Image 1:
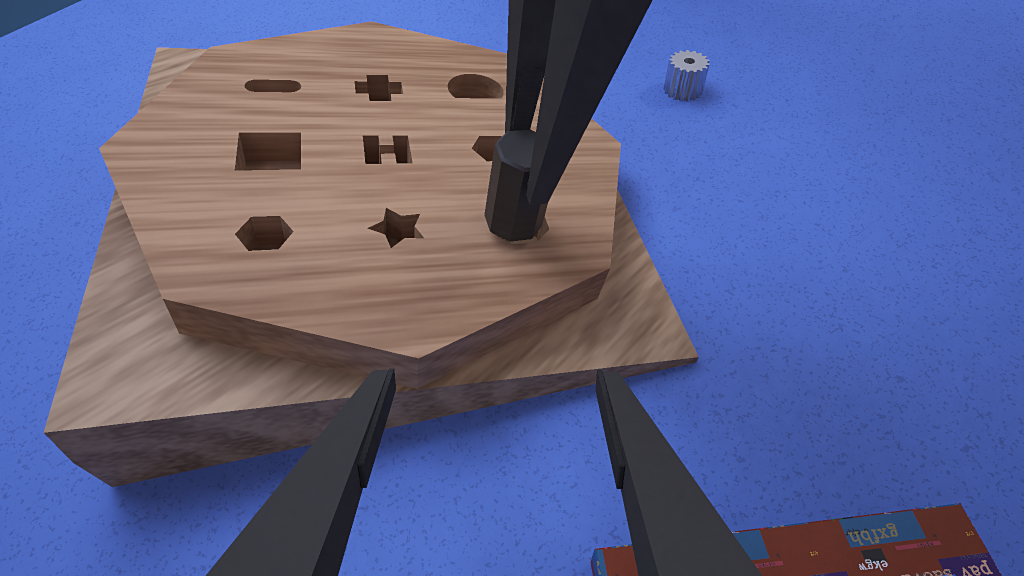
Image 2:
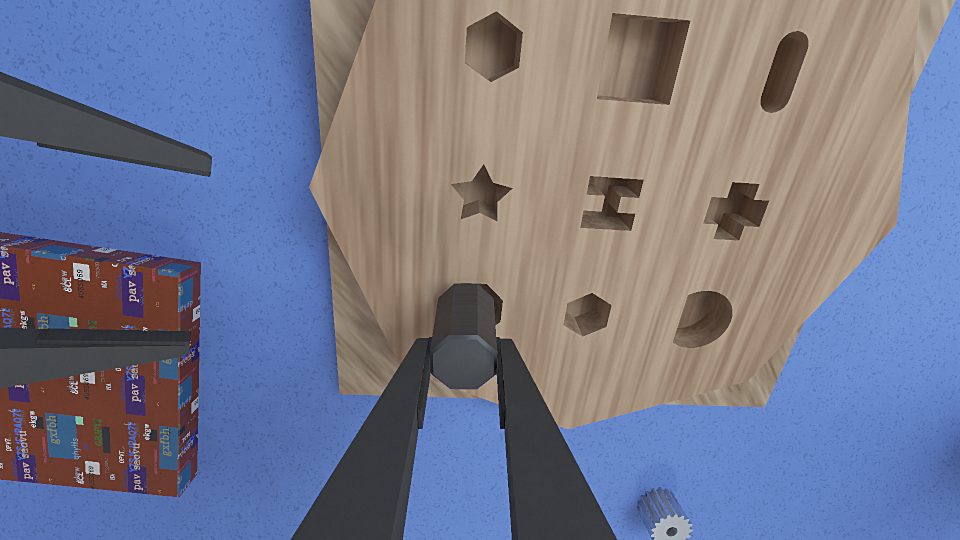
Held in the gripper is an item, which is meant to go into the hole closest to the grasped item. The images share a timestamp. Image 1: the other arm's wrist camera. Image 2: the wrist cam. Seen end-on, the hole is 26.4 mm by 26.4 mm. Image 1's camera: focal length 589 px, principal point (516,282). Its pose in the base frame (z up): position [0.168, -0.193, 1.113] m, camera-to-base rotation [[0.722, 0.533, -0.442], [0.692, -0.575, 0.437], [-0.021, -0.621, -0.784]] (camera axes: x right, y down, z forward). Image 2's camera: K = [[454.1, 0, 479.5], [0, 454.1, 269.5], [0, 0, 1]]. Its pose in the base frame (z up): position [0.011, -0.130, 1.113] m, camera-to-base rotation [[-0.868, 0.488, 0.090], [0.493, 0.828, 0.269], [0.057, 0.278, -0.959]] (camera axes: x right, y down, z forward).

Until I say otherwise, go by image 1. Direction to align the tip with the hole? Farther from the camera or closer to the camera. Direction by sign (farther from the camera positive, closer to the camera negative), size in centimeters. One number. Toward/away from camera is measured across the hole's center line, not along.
+0.36
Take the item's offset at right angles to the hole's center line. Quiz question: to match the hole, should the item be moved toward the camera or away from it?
Away from it
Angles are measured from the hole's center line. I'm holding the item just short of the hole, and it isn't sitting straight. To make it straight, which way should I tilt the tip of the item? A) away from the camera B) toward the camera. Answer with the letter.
B
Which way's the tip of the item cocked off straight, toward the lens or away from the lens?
Away
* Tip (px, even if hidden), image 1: (512,222)
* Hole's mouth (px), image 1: (517,221)
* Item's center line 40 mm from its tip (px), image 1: (527,148)
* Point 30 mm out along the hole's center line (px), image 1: (529,167)
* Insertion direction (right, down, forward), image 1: [-0.16, 0.64, 0.75]
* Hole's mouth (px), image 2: (471,310)
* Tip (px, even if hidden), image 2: (466,306)
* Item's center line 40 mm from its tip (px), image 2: (463,364)
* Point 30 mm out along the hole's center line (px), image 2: (473,351)
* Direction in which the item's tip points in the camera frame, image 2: [-0.01, -0.43, 0.90]
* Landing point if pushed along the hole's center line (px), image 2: (465,303)
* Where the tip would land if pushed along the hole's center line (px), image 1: (512,226)
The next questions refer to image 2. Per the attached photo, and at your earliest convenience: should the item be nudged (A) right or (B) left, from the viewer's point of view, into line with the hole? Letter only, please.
A
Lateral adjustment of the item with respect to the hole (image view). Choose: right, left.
Right
